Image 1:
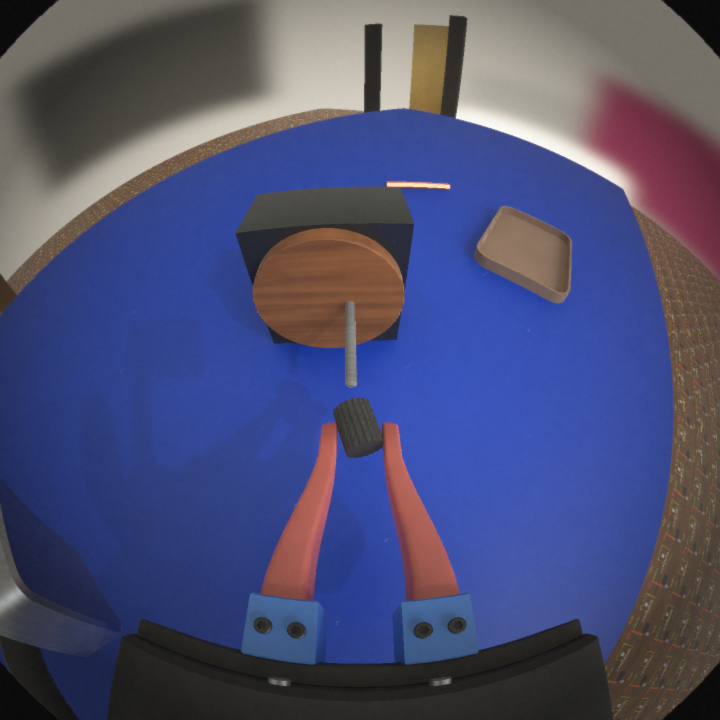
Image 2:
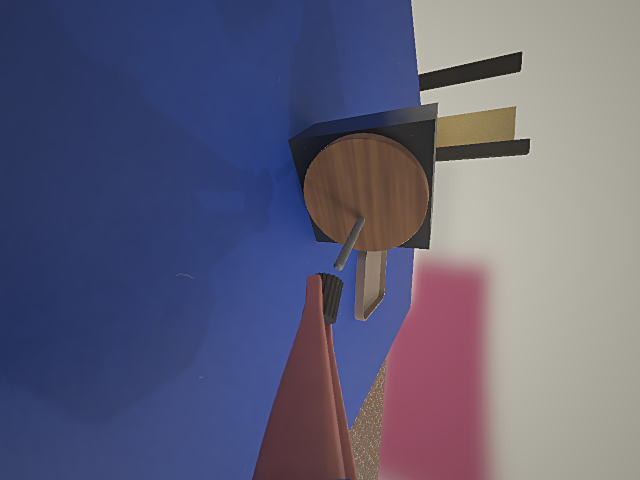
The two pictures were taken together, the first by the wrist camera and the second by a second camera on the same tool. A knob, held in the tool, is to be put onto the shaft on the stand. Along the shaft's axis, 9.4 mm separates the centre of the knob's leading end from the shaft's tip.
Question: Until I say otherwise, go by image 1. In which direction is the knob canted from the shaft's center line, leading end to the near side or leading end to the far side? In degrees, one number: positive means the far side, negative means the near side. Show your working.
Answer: If it were straight, the knob would be seen about 66° from end-on
It's seen about 62° from end-on
Its rear end leans 66 - 62 = 4° to the near side, so its leading end points to the far side
Answer: 4

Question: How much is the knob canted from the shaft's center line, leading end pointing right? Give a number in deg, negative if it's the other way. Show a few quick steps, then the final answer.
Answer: Leading end at [351, 408]
10 mm back along its center line: [358, 429]
If it were straight, that would be at [351, 430]
The difference has a component of 6.8 px right
At about 2.5 px/mm, that's 6.8 / 2.5 = 2.7 mm
Its rear end leans asin(2.7 / 10) = 16° that way, so its leading end points left
Answer: -16

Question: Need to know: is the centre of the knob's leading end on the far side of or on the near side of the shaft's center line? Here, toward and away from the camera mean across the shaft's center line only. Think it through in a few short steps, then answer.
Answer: Image 1: leading end at [351, 408], shaft at [351, 386]
Image 2: leading end at [327, 280], shaft at [337, 268]
Let g be the gap along the axis, d the offset away from image 1's camera, and s the offset to the right in image 1
s ≈ -0.1 mm
In image 1 it looks 9.1 mm out along the axis: 0.88 g + 0.48 d = 9.1
In image 2 it looks -1.5 mm across the axis (right is positive): -0.89 d + 0.46 s = -1.5
Solving: g = 9.4 mm, d = 1.6 mm
Answer: far side
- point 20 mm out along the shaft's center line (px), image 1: [352, 430]
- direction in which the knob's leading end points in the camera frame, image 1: [-0.31, -0.75, 0.59]
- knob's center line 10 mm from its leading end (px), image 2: [323, 299]
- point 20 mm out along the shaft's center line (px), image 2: [323, 297]
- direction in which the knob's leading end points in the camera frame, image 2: [0.24, -0.79, 0.56]
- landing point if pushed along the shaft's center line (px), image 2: [334, 267]
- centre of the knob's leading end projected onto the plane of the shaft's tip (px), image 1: [351, 388]

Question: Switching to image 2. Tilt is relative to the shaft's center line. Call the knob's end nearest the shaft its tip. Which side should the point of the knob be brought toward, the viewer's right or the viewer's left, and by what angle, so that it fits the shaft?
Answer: The viewer's right, 12°

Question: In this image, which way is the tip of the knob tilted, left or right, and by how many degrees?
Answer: Left, 12 degrees
